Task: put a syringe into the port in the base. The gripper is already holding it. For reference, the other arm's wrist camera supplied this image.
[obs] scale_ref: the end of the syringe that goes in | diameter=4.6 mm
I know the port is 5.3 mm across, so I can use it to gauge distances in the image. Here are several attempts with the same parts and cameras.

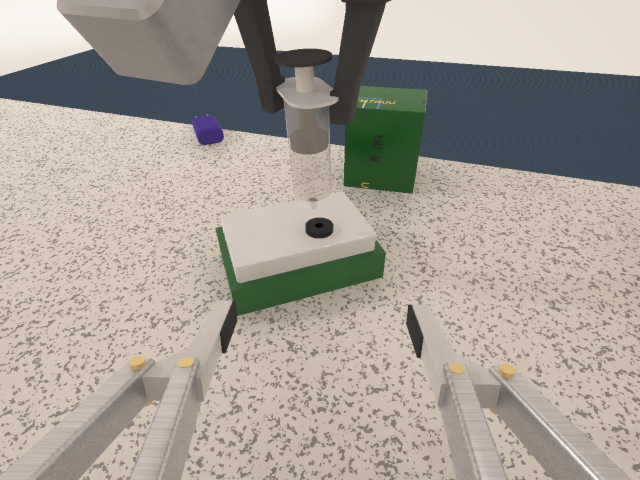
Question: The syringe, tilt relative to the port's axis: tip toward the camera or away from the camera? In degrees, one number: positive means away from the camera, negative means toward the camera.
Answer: +1

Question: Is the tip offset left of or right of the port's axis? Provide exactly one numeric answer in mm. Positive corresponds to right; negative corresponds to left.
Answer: -3.2

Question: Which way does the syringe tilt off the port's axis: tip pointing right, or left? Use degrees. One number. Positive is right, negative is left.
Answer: +2

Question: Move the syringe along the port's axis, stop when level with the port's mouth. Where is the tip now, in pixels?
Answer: (314, 225)

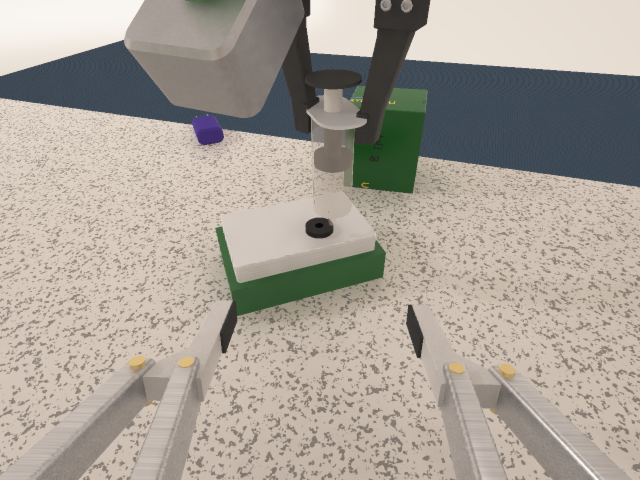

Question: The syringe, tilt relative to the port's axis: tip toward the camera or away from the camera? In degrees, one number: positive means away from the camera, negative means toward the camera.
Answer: 0

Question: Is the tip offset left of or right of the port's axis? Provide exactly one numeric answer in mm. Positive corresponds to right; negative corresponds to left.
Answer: +7.6

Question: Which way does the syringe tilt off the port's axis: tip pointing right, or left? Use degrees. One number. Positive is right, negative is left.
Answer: 0

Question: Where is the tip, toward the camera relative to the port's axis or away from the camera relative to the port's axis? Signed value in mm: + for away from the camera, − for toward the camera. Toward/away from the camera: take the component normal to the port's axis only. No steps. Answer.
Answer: -4.2

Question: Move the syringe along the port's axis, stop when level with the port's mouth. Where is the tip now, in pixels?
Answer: (331, 229)

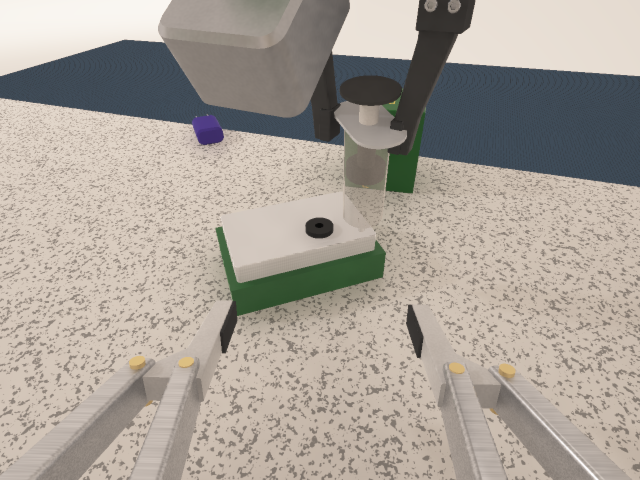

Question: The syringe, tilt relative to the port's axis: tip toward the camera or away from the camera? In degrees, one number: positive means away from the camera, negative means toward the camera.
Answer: +7

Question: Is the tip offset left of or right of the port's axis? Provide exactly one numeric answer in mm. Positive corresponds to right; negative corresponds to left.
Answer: +25.0

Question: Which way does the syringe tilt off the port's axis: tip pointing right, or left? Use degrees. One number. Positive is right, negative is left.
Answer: +1

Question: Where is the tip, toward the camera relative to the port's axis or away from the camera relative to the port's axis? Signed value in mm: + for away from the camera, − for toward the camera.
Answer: -10.2

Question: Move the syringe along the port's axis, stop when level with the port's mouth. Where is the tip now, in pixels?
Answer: (361, 236)

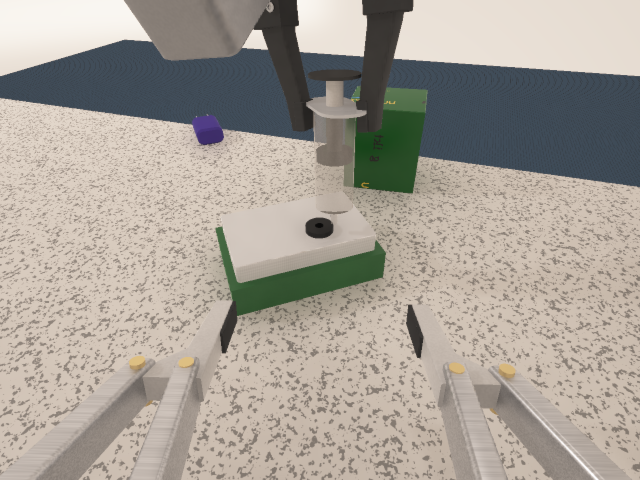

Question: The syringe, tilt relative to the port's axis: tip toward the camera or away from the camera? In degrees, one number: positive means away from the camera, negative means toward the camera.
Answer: -7

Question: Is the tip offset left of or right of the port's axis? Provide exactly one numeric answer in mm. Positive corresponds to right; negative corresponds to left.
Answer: +9.0

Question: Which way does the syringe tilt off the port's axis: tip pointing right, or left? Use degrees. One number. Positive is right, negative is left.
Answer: 0

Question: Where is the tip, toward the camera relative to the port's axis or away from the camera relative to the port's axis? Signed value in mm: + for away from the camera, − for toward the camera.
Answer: -1.7

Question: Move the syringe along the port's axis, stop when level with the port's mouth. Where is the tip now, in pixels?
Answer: (334, 227)

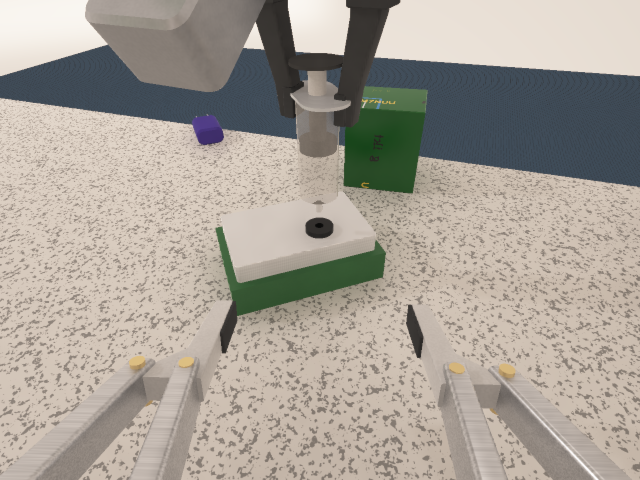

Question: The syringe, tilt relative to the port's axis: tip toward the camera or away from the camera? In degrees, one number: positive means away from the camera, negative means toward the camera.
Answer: 0

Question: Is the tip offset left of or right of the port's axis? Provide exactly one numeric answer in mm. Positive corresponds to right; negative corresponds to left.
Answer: 0.0

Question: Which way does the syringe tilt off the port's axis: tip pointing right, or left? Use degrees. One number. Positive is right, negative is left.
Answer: 0

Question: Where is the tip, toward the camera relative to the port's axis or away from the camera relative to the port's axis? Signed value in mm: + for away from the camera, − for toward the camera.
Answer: 0.0

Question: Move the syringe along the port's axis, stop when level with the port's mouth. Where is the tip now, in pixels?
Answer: (319, 225)

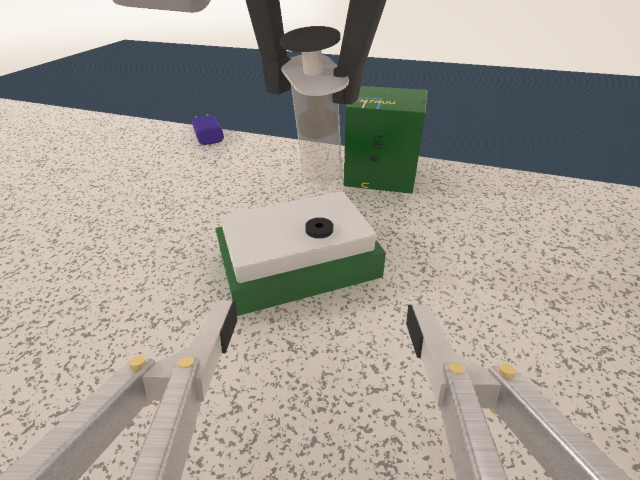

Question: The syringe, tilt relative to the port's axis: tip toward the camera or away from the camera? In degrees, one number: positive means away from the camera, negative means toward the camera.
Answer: +8

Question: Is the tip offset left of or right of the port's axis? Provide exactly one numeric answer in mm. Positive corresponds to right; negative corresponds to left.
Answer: +2.9

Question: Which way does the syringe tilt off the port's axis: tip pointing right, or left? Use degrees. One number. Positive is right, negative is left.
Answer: +4

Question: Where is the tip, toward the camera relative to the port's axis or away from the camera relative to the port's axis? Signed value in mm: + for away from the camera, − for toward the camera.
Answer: +5.8

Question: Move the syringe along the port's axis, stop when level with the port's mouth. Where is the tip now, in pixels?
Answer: (324, 219)

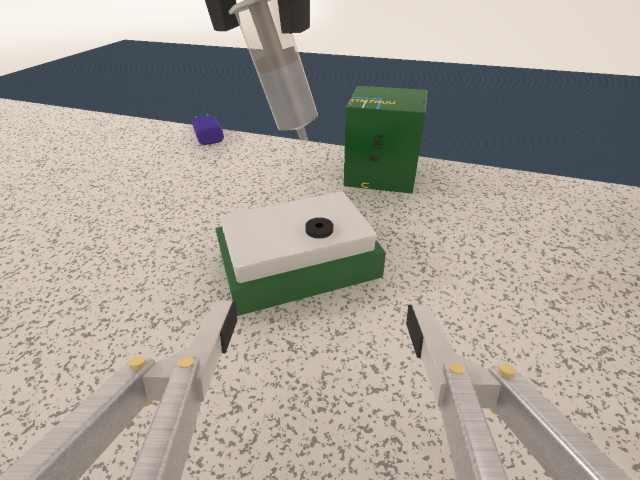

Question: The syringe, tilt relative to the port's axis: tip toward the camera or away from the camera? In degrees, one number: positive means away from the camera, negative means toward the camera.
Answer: -8

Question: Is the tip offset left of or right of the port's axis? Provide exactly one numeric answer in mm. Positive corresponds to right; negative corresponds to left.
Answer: -6.7

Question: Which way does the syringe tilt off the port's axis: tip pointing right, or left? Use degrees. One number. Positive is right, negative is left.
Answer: +17

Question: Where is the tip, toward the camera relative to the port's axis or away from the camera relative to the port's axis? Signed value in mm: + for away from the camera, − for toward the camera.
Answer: +3.1

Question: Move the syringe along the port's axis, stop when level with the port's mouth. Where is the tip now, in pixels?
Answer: (308, 222)

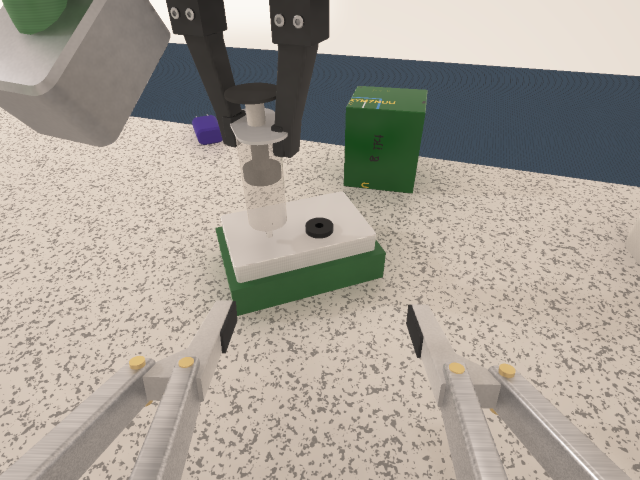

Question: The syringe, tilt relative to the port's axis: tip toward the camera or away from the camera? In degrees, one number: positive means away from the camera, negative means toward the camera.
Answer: 0

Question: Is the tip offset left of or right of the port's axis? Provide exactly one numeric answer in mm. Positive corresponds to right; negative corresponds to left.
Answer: -30.0

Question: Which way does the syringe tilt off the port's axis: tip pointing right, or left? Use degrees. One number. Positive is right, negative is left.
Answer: 0

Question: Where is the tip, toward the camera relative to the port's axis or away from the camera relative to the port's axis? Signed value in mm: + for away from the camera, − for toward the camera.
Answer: -7.7

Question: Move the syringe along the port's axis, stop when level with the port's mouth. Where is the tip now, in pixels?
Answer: (269, 236)
